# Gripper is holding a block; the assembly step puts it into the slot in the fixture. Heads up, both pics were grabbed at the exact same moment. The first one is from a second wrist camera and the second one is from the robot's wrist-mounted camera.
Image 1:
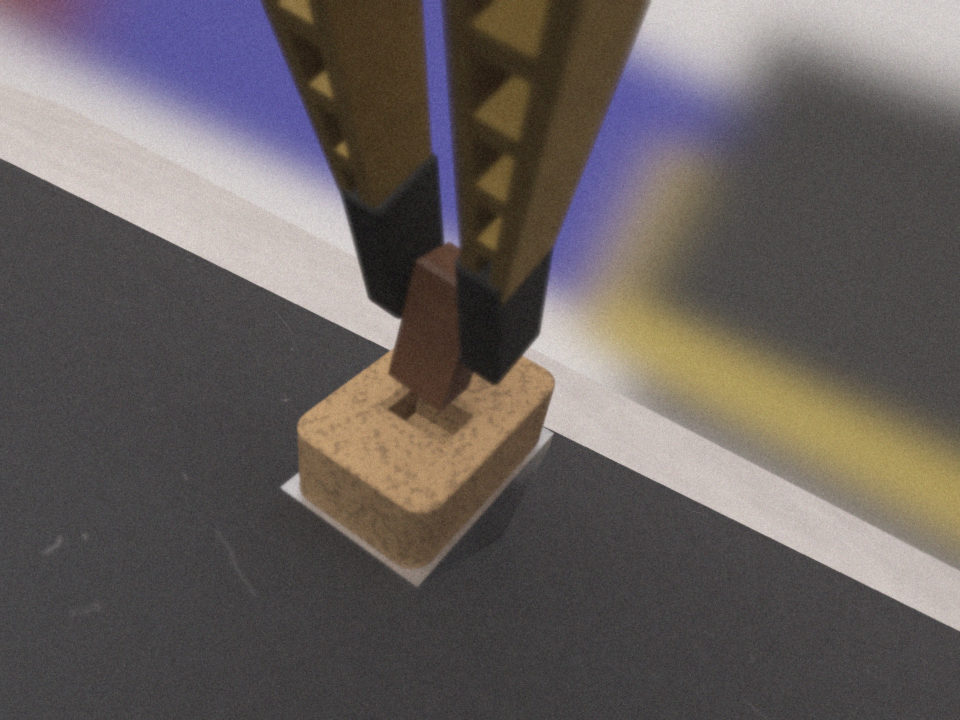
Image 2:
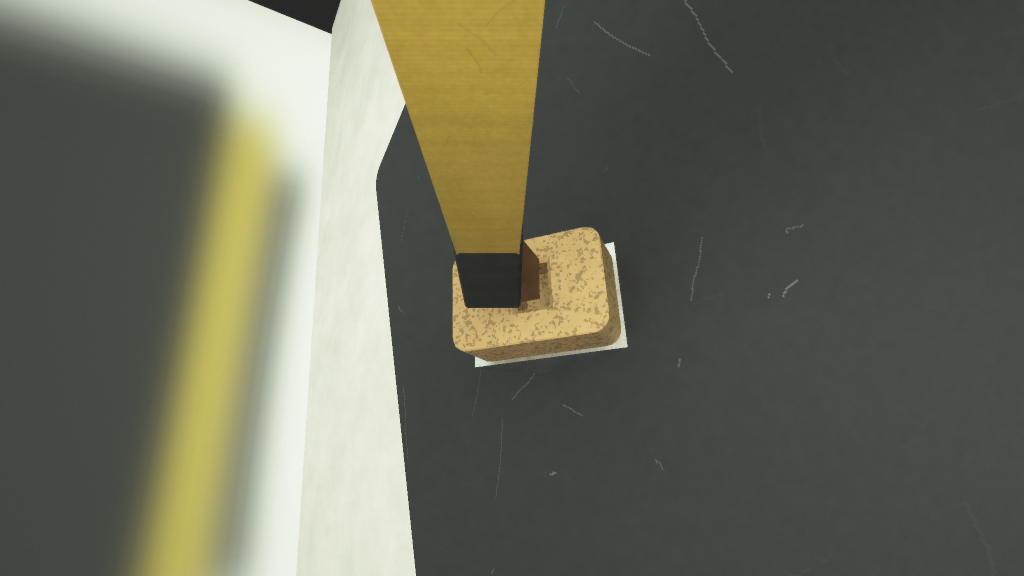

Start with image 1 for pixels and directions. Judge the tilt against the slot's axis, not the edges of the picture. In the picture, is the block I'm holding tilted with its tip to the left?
Yes
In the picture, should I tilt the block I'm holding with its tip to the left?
No
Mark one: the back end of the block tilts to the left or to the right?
right
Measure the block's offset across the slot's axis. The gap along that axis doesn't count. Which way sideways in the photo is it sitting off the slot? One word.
left
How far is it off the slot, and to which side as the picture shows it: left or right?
2 mm to the left
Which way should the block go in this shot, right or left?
It should go right.
